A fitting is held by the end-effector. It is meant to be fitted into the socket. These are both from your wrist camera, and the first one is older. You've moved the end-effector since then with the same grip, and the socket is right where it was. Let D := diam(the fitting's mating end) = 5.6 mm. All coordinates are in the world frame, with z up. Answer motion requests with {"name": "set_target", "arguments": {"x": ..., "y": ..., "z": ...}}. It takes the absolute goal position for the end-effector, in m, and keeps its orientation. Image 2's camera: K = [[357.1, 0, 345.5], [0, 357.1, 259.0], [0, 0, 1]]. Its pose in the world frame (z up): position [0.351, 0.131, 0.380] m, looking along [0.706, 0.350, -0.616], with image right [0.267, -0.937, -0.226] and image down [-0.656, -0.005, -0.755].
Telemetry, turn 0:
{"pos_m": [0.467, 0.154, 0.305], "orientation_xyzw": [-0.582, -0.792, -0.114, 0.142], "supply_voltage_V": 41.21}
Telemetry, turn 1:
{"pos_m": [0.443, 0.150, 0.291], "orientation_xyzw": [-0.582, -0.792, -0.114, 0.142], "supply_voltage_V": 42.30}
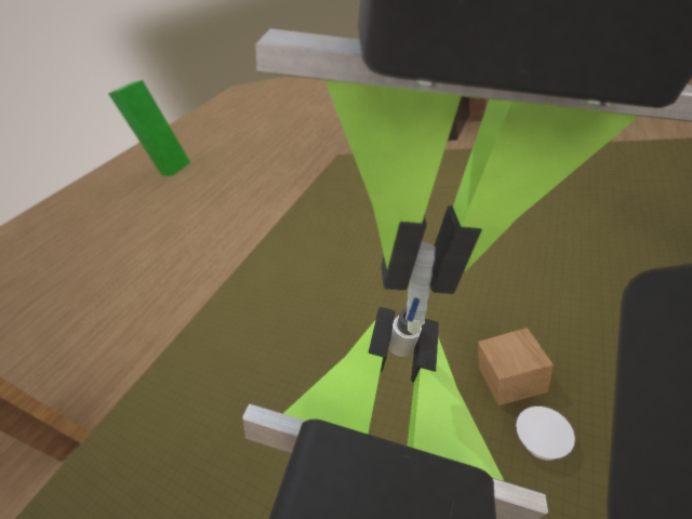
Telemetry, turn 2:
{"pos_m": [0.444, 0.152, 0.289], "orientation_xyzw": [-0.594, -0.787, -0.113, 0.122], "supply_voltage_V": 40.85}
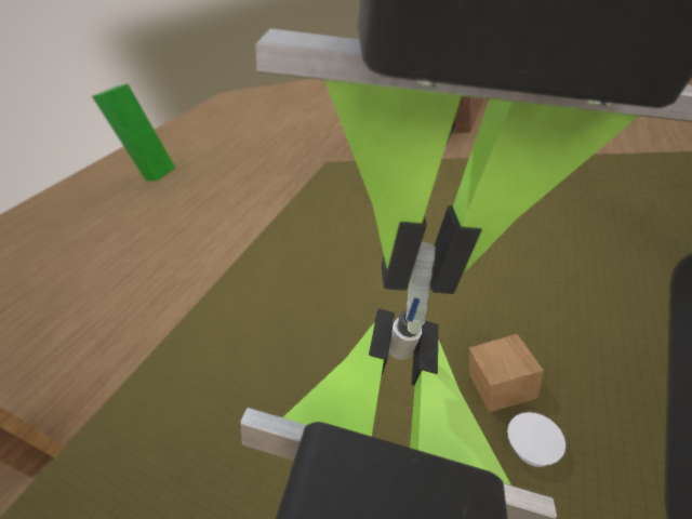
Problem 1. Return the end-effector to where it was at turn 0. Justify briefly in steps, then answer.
Now at [0.444, 0.152, 0.289]
Move by [0.023, 0.002, 0.016]
x: 0.444 + 0.023 = 0.467
y: 0.152 + 0.002 = 0.154
z: 0.289 + 0.016 = 0.305
Answer: {"name": "set_target", "arguments": {"x": 0.467, "y": 0.154, "z": 0.305}}
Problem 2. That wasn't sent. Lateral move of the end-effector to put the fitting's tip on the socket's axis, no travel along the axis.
{"name": "set_target", "arguments": {"x": 0.450, "y": 0.153, "z": 0.290}}
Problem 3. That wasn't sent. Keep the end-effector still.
{"name": "set_target", "arguments": {"x": 0.444, "y": 0.152, "z": 0.289}}
